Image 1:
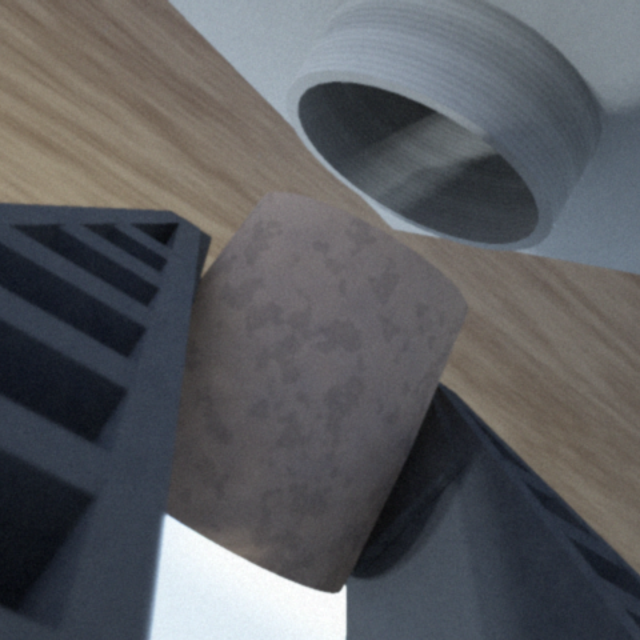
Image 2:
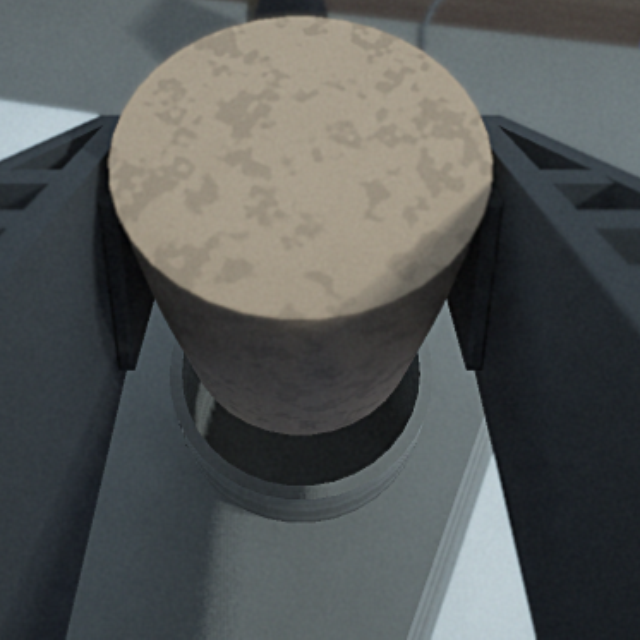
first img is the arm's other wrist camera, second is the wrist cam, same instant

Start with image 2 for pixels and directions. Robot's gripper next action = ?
It's lined up and straight, so slide it straight in.
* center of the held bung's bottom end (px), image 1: [362, 259]
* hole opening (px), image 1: [412, 171]
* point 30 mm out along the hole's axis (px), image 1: [272, 414]
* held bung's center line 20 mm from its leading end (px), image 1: [267, 423]
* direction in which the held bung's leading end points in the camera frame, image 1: [0.50, -0.86, 0.08]
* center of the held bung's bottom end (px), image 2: [300, 322]
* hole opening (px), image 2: [300, 364]
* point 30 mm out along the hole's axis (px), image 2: [301, 229]
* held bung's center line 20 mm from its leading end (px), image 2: [300, 221]
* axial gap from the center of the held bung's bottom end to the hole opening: 11.1 mm
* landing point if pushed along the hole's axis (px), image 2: [300, 364]
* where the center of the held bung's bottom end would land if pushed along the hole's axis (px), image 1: [412, 171]

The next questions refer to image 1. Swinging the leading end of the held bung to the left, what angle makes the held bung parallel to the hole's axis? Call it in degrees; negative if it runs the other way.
0
